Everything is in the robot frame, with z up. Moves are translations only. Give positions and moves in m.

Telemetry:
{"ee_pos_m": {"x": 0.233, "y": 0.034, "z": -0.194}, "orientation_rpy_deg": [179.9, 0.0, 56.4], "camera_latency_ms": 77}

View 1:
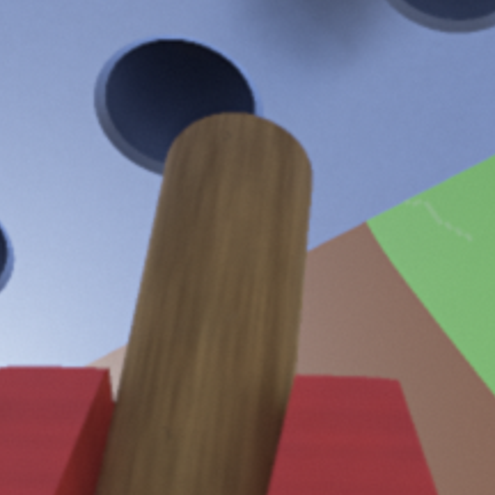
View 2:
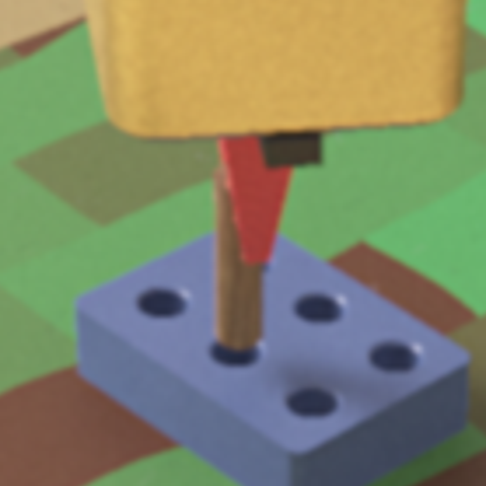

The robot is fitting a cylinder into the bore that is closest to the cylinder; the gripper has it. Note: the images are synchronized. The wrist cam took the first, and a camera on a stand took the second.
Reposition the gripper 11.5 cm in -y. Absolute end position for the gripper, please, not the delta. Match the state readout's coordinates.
{"x": 0.233, "y": -0.081, "z": -0.194}
